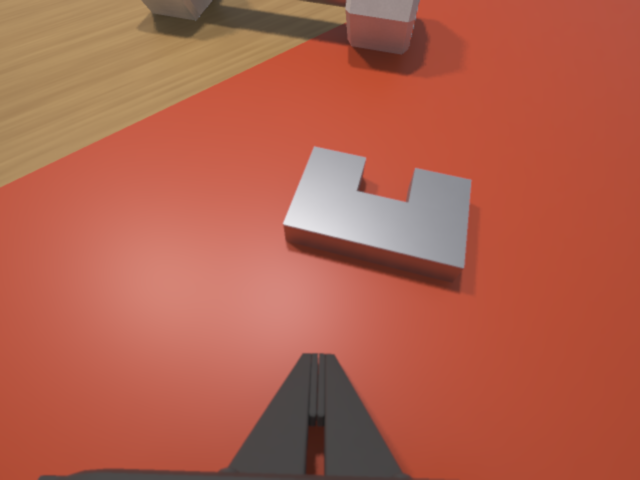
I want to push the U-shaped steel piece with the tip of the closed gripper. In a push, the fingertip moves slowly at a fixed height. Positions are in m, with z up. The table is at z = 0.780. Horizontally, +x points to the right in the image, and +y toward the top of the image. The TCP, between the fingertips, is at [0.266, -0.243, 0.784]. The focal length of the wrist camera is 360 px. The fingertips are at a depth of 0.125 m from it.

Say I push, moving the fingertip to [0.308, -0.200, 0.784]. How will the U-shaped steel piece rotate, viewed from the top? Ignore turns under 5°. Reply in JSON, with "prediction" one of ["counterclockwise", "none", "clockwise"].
{"prediction": "counterclockwise"}

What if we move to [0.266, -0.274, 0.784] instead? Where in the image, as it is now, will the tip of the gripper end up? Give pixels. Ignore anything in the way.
[318, 461]
